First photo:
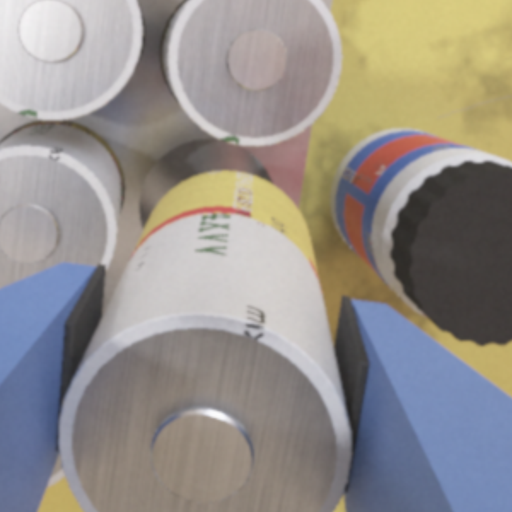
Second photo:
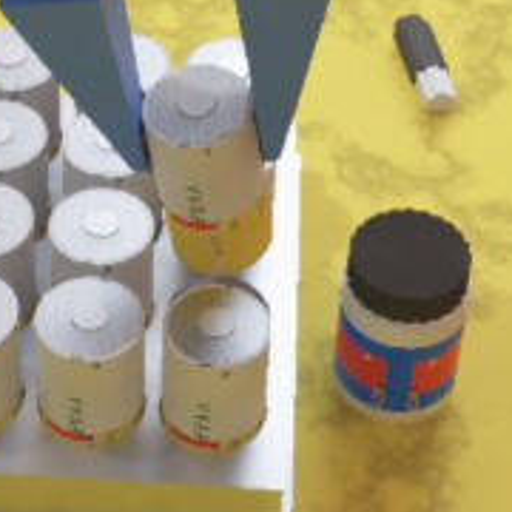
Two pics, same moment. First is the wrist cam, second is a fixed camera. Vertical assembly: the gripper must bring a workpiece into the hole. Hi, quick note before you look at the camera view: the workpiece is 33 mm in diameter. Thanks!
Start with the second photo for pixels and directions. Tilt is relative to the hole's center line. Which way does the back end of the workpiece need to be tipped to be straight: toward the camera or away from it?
The back end needs to be tipped away from the camera.
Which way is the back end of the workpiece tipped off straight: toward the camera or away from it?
The back end is tipped toward the camera.
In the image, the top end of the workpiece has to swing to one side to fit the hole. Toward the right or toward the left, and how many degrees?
Toward the right, 9°
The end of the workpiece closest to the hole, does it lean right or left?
It leans right.
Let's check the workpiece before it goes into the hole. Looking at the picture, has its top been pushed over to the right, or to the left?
Left
